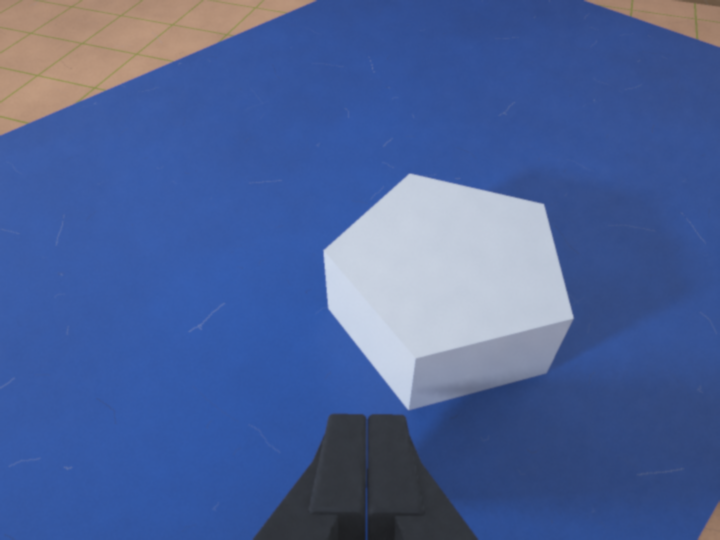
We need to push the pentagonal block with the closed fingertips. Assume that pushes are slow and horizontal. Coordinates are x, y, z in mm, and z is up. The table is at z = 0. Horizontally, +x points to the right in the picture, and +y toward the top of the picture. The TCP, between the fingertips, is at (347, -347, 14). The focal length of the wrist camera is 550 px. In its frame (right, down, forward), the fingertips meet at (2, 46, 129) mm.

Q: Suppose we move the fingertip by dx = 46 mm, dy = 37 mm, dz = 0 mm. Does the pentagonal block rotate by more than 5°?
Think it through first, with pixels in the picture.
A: The push goes from (366, 464) to (532, 331).
In the picture, it goes mostly right.
The center of mass is at (446, 284).
The push's line passes below the center of mass.
Pushing right, below the center of mass, turns it counterclockwise.
Answer: Yes

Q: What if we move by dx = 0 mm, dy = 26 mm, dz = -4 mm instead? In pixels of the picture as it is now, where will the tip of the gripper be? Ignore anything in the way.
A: (366, 374)

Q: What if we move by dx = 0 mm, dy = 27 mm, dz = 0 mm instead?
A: (366, 364)

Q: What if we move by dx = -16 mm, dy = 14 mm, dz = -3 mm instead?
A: (304, 416)

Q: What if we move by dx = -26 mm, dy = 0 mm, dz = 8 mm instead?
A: (251, 451)
